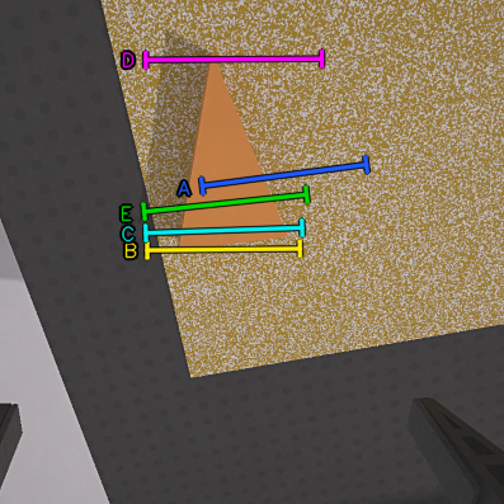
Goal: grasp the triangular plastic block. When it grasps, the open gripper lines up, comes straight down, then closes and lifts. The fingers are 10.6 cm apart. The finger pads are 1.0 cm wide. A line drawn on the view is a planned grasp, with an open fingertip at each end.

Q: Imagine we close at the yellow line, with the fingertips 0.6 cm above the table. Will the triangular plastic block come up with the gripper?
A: No.
